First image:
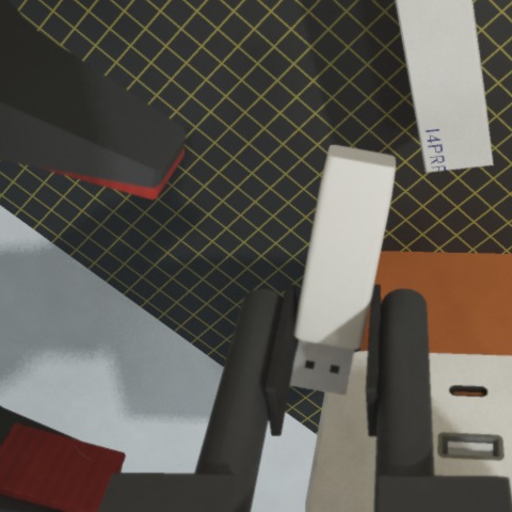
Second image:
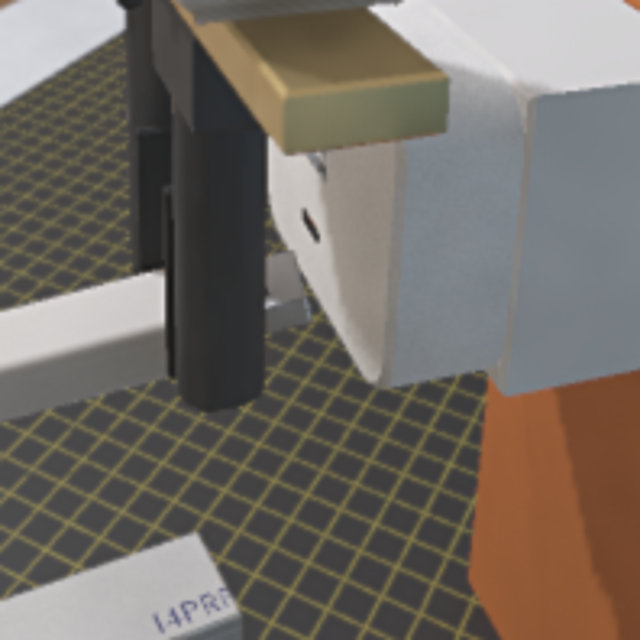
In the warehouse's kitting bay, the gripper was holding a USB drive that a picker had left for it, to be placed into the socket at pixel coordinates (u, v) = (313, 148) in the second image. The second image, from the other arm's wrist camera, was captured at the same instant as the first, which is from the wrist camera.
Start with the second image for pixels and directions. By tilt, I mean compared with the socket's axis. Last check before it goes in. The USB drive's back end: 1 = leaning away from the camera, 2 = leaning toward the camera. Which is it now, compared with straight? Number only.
1
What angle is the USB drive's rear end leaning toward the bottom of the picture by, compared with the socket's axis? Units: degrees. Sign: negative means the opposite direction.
+6
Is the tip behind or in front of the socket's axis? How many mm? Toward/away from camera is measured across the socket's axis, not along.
25.4 mm in front
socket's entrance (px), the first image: [470, 446]
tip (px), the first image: [318, 385]
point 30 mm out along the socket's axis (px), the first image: [473, 339]
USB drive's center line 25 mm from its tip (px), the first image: [338, 277]
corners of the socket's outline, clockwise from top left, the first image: [441, 435], [498, 438], [500, 457], [441, 454]
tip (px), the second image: [302, 285]
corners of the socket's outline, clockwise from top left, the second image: [302, 119], [326, 153], [325, 178], [301, 143]
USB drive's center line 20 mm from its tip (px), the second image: [168, 320]
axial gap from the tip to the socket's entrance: 13.4 mm
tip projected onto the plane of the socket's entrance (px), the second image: [388, 270]
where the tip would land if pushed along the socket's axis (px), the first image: [322, 429]
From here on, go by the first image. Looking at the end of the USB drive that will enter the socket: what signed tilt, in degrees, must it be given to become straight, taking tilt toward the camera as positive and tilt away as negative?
-14°
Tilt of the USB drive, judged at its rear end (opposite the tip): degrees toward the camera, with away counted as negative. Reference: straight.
-14°
